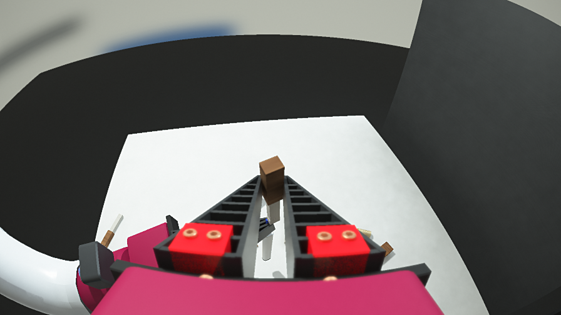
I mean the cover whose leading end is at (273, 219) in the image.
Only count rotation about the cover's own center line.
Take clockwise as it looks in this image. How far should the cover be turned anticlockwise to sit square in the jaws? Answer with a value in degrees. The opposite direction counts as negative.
-27

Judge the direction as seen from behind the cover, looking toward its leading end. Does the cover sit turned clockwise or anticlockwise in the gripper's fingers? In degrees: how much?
27 degrees anticlockwise

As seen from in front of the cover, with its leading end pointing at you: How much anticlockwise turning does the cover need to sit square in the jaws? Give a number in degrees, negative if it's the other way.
27
